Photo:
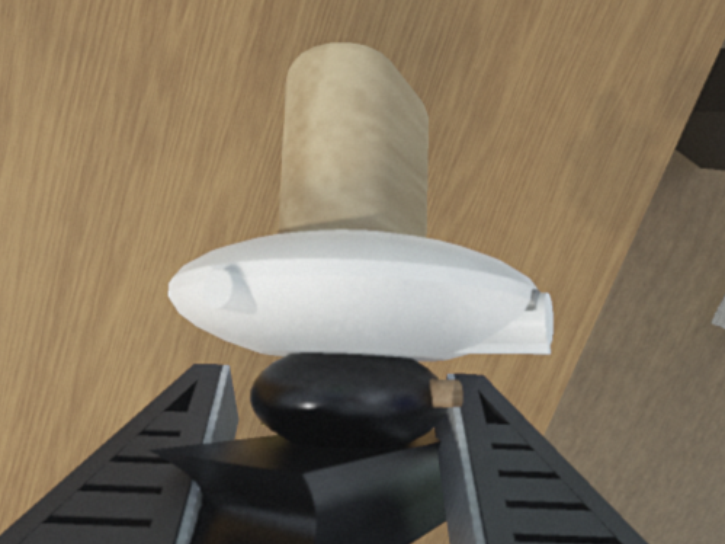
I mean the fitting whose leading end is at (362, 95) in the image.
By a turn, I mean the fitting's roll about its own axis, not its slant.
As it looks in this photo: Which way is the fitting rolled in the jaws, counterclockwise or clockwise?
counterclockwise

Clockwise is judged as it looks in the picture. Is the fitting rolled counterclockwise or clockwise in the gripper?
counterclockwise
